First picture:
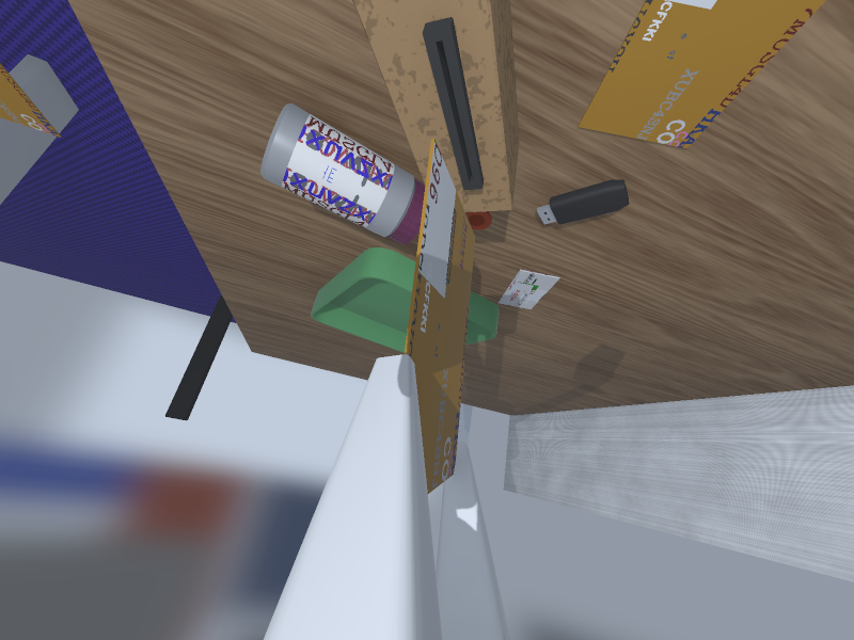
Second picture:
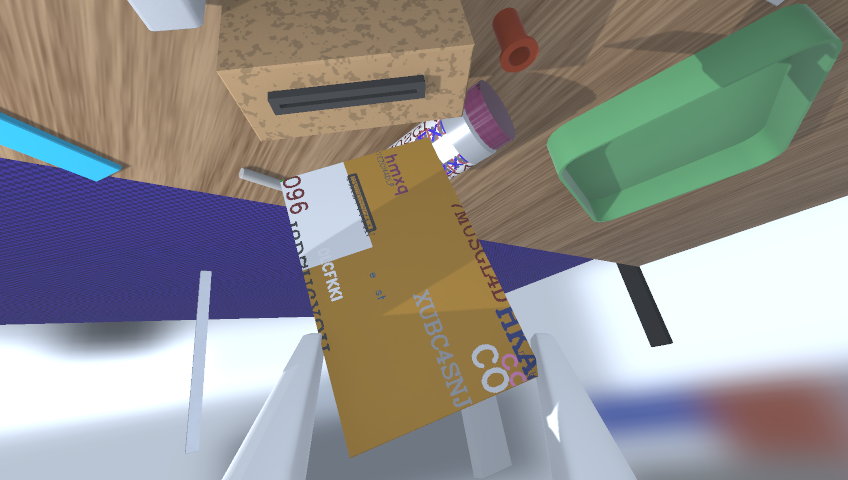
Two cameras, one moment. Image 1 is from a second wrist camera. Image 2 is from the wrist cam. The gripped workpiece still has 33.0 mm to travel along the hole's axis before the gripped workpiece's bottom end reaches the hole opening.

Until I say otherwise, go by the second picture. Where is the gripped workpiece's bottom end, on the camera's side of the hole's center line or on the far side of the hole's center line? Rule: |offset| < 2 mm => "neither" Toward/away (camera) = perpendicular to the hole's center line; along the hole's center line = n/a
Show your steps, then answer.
The second picture: tip at [356, 158], hole at [349, 98]
The first picture: tip at [458, 198], hole at [458, 126]
Let g be the gap along the axis, d the offset away from the second picture's camera, and s the offset to the right in the second picture
s ≈ 0.0 mm
In the second picture it looks 19.5 mm out along the axis: 0.69 g + 0.72 d = 19.5
In the first picture it looks 4.5 mm across the axis (right is positive): -0.96 d + 0.3 s = 4.5
Solving: g = 33.2 mm, d = -4.7 mm
So: camera's side
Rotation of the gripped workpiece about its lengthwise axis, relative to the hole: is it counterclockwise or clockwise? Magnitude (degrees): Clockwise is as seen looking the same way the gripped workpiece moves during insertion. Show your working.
Across its tip, its midline runs from [284, 179] to [424, 138]
Matched to the hole, that would run from [284, 179] to [424, 138]
So it's rolled about 0°
So: 0 degrees
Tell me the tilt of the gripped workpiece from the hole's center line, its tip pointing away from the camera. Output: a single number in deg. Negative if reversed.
2
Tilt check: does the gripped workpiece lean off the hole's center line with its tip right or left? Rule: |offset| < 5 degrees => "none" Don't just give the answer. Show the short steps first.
Tip at [356, 158]
50 mm back along its center line: [404, 287]
If it were straight, that would be at [373, 296]
The difference has a component of 32.0 px right
At about 3.39 px/mm, that's 32.0 / 3.39 = 9.4 mm
Its tail end leans asin(9.4 / 50) = 11° that way, so its tip points left
So: left
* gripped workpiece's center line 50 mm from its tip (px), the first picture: [442, 356]
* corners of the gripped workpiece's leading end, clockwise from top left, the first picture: [433, 142], [436, 141], [474, 234], [472, 235]
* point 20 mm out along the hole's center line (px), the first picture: [450, 168]
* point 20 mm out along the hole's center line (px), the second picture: [354, 138]
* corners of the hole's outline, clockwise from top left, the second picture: [280, 104], [416, 89], [416, 92], [281, 108]
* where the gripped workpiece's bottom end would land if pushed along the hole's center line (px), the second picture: [348, 89]
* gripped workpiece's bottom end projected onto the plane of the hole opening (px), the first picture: [471, 125]
